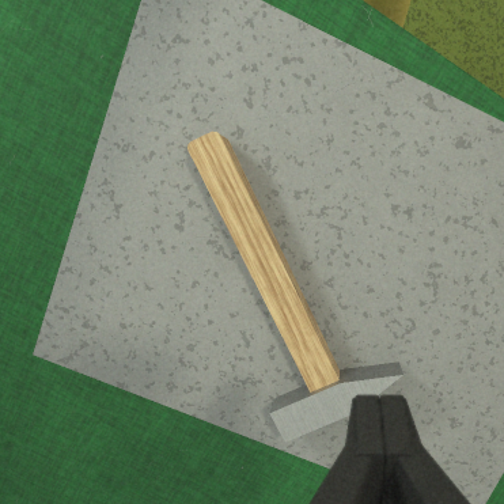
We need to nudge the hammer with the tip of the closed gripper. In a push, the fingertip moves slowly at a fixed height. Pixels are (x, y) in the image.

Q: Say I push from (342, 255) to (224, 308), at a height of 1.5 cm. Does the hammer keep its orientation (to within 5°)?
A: No
